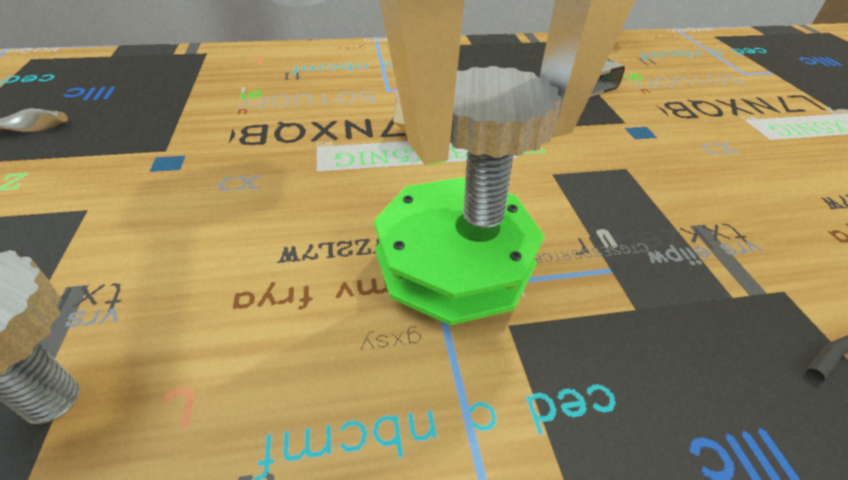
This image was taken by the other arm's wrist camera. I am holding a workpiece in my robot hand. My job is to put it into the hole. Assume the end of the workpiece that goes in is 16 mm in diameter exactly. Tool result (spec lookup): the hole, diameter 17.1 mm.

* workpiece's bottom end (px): (483, 214)
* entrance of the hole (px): (477, 226)
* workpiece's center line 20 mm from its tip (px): (488, 170)
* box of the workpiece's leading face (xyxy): [464, 202, 502, 227]
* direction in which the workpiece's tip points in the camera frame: [0.01, 0.73, 0.68]
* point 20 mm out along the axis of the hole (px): (484, 183)
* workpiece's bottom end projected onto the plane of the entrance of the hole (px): (482, 219)

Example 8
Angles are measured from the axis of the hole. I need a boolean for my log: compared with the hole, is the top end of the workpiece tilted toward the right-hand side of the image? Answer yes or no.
no

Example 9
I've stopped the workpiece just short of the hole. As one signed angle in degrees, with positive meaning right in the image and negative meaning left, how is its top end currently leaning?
-2°

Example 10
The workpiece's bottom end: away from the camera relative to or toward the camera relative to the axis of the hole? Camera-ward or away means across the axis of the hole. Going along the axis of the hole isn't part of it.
away

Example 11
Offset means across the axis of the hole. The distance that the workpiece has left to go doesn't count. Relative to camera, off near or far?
Far

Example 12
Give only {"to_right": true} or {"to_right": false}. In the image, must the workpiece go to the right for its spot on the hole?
{"to_right": false}

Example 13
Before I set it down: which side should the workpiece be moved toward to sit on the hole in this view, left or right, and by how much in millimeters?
Left, 1.6 millimeters
